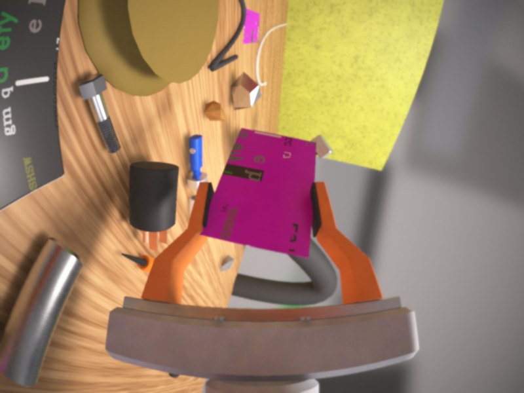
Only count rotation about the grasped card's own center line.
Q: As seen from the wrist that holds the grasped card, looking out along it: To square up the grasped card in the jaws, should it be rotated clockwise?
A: No
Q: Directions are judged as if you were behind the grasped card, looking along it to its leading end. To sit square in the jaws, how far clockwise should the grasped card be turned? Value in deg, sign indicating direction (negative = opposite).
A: -5
